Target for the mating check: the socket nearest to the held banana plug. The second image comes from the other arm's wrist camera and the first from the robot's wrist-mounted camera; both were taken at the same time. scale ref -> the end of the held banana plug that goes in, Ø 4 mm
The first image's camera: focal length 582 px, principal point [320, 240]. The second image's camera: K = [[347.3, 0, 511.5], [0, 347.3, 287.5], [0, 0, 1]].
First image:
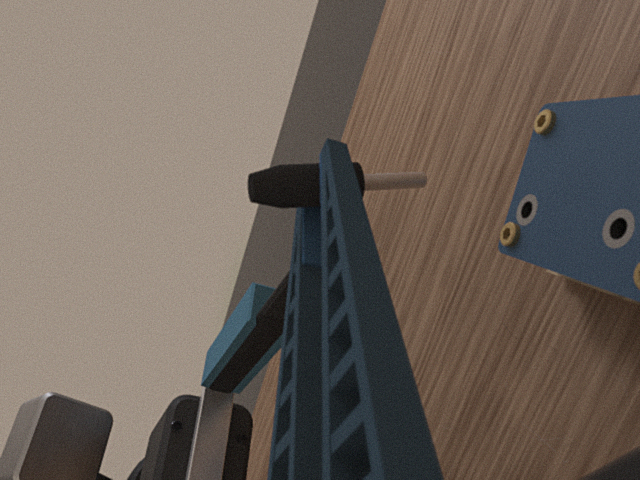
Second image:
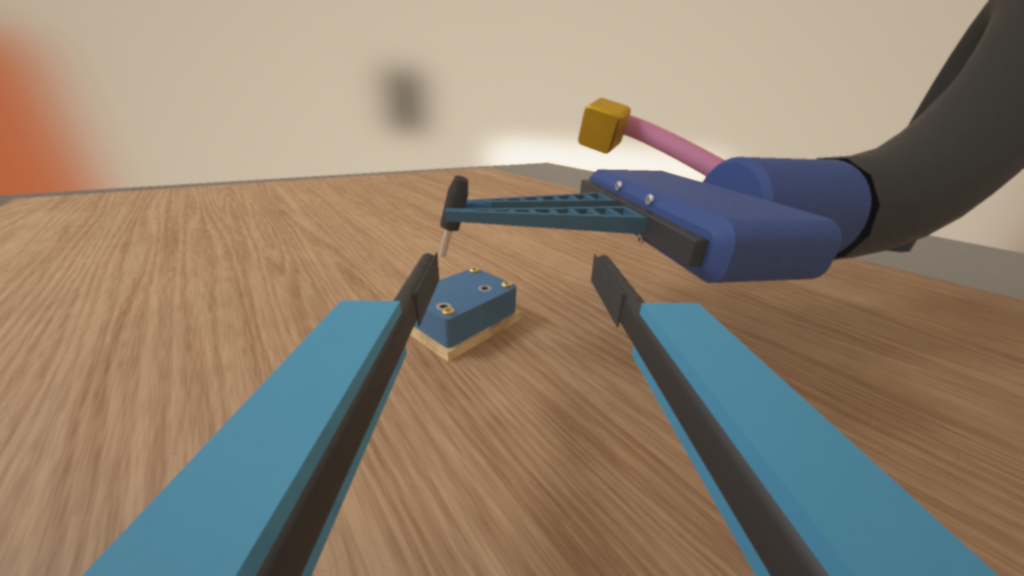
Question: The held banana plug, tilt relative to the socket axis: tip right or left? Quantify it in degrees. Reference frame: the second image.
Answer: 14° left
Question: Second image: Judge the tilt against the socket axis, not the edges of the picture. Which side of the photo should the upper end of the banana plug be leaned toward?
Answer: The left.
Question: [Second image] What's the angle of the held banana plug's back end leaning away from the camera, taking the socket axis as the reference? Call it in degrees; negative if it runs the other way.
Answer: -11
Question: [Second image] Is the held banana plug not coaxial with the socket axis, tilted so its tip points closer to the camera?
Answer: no
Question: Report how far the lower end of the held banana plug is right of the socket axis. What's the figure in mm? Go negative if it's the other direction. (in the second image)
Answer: 1
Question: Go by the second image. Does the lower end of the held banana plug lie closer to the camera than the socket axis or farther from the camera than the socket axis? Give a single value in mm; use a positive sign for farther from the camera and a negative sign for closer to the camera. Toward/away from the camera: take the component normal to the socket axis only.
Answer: 1
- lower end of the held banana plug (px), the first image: [424, 179]
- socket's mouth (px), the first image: [526, 209]
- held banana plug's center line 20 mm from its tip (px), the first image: [348, 183]
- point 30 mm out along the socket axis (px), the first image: [425, 180]
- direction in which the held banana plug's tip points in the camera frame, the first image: [0.95, -0.08, 0.31]
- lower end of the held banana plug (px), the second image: [442, 256]
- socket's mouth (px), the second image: [443, 306]
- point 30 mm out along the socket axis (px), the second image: [441, 257]
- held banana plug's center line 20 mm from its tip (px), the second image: [450, 222]
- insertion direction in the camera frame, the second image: [-0.05, 0.89, 0.45]
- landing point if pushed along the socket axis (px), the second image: [444, 305]
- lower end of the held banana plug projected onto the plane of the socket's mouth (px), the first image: [528, 209]
